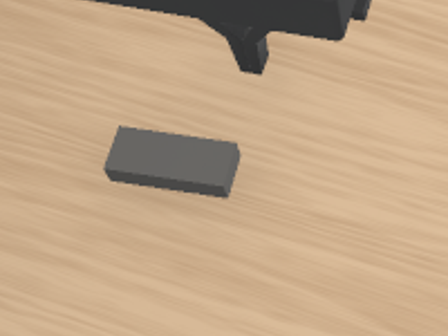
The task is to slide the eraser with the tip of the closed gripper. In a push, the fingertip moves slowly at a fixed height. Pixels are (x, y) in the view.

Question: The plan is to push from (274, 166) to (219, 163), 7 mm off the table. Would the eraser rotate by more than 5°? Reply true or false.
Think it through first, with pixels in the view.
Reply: In the view, it goes mostly left.
The center of mass is at (173, 161).
The push's line passes through the center of mass.
Pushing left, through the center of mass, slides it with almost no turn.
Answer: false
